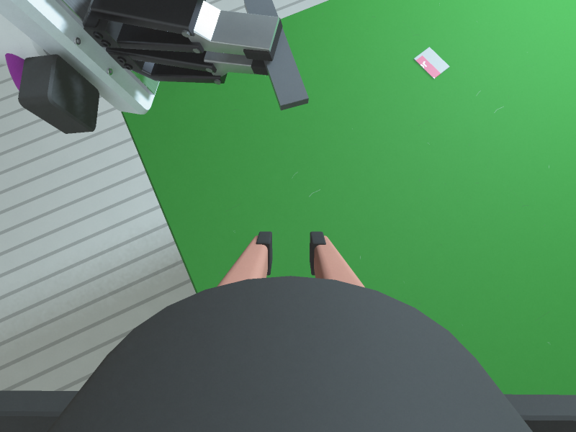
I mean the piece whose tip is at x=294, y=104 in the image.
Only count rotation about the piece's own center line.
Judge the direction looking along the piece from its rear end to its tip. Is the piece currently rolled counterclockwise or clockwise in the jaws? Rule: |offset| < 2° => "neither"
counterclockwise

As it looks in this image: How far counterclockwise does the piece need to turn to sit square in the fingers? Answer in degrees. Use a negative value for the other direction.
+12
